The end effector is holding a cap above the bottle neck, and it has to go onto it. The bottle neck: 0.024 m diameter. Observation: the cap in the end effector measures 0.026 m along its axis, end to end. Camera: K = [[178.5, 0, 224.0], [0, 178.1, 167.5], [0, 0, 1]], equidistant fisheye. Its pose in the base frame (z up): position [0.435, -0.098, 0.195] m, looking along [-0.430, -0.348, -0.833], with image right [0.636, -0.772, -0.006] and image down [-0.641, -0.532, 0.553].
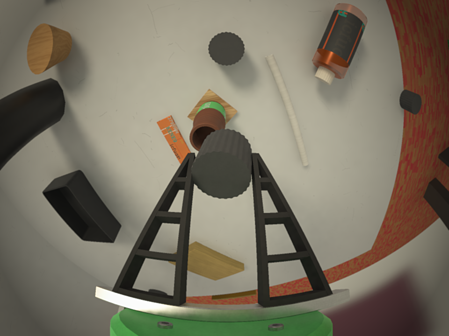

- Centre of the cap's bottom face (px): x=226, y=151
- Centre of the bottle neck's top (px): x=205, y=139
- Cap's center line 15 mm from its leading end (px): x=223, y=165
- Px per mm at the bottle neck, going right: 1.4
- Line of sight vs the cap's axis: 32°
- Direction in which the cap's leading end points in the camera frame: [0.14, -0.59, 0.80]
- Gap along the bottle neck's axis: 20 mm
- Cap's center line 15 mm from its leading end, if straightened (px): x=226, y=164
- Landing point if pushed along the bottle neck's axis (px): x=226, y=138

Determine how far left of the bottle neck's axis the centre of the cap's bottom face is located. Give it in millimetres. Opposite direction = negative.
-15

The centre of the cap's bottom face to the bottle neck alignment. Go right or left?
Left

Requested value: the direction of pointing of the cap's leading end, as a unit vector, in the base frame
[0.12, -0.07, -0.99]

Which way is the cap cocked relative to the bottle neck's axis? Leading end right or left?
Right

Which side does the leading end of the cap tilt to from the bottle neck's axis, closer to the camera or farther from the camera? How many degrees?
4° closer

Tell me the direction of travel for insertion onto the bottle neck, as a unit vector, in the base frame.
[0.00, 0.00, -1.00]

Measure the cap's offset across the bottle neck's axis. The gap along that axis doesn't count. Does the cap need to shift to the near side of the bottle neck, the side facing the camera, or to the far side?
far

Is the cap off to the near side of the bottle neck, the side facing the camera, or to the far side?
near

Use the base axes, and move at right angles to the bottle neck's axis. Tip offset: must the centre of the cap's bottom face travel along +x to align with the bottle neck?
No
